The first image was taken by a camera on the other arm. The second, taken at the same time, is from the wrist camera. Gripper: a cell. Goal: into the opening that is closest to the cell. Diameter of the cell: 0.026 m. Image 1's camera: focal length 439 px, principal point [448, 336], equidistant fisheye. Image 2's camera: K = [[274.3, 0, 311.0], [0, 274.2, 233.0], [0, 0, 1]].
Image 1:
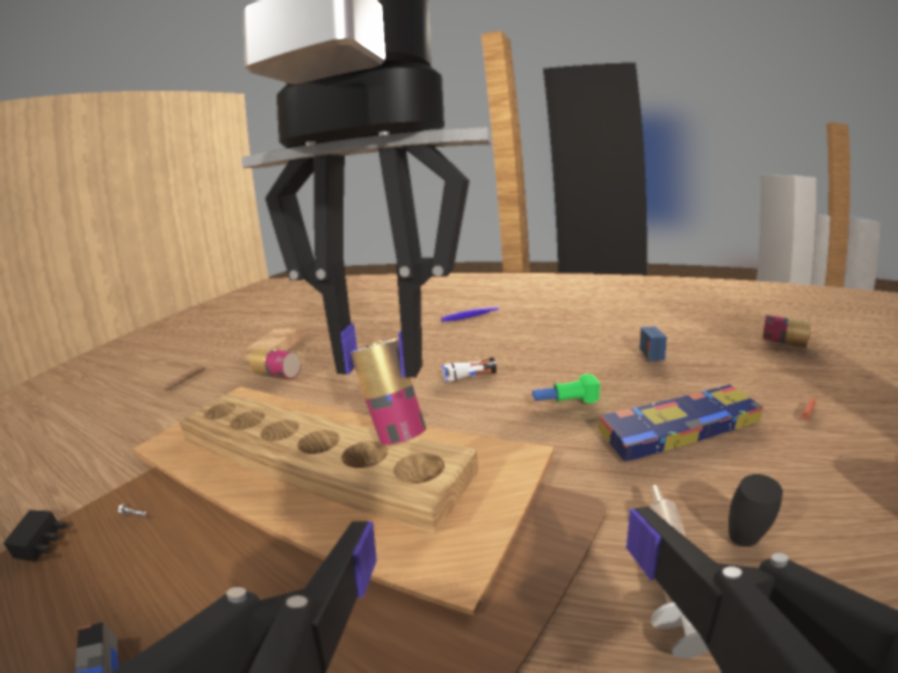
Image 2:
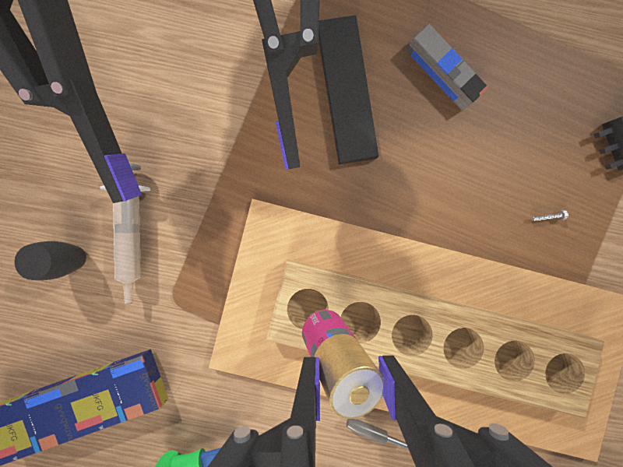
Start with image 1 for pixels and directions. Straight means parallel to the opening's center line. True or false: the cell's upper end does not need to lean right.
false
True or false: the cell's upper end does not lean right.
true
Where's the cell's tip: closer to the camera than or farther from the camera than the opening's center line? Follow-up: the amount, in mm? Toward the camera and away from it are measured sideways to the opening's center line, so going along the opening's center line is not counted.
10.7 mm farther
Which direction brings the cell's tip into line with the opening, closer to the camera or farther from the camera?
Closer
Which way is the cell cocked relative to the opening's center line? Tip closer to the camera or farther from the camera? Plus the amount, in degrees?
17.4° closer
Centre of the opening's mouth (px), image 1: [418, 467]
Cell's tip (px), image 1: [403, 435]
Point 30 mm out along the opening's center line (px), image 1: [411, 418]
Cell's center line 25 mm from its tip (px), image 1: [388, 391]
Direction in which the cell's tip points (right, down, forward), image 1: [0.29, 0.96, 0.06]
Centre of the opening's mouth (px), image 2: [307, 309]
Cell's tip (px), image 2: [322, 329]
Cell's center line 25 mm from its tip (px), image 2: [337, 356]
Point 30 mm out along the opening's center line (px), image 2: [308, 324]
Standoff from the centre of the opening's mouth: 14.2 mm
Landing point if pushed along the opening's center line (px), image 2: [321, 321]
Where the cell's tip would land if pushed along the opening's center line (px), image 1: [407, 457]
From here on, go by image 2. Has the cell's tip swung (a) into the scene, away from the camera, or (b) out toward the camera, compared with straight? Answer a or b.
b
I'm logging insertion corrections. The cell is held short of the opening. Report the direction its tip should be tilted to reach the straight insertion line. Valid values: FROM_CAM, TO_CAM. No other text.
FROM_CAM
